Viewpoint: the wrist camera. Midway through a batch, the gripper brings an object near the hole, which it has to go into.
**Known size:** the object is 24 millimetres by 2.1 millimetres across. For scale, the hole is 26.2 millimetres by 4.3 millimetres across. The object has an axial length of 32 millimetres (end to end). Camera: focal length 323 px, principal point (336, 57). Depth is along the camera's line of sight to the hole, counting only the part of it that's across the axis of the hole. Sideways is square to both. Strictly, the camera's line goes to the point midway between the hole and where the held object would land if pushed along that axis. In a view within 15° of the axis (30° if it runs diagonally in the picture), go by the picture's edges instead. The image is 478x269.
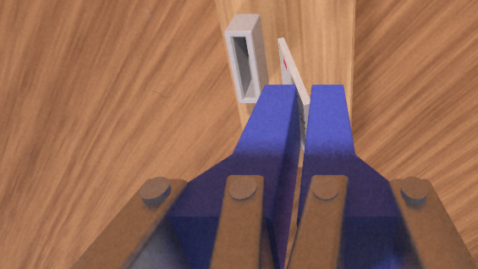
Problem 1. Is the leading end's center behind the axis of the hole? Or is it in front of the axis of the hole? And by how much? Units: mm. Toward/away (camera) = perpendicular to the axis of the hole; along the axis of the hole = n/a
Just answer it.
in front, 8 mm
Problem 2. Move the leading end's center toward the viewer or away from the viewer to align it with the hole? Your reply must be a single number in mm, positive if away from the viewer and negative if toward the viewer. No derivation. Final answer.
+8
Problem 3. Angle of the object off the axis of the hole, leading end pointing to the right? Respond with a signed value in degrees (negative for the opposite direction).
-20
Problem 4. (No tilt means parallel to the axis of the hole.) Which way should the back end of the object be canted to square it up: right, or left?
It should be canted left.
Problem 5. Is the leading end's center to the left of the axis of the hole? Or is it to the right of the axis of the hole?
right
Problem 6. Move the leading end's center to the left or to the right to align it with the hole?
left
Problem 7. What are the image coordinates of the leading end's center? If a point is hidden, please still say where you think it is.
(283, 66)
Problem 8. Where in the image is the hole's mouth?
(244, 70)
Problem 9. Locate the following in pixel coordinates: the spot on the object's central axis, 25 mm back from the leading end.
(302, 117)
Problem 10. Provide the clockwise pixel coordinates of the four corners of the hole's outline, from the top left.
(232, 37), (245, 37), (255, 98), (244, 98)
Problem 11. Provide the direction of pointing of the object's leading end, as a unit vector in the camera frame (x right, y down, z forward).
[-0.34, -0.57, 0.75]
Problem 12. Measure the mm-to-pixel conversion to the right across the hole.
2.9
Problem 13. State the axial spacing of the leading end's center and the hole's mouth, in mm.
1 mm
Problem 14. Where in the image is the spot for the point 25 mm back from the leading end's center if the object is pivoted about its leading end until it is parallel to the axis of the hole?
(271, 115)
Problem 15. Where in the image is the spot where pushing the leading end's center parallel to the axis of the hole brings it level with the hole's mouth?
(284, 64)
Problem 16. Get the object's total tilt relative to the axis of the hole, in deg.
21°
